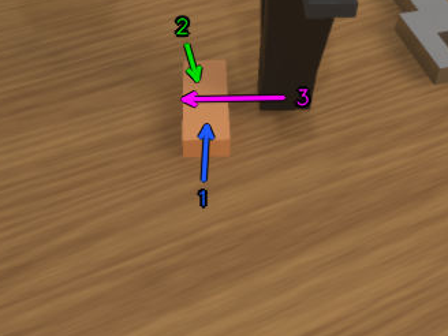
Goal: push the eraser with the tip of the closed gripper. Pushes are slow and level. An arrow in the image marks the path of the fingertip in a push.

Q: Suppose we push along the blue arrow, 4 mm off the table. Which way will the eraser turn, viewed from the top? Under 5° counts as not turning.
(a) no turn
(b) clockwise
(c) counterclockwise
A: a
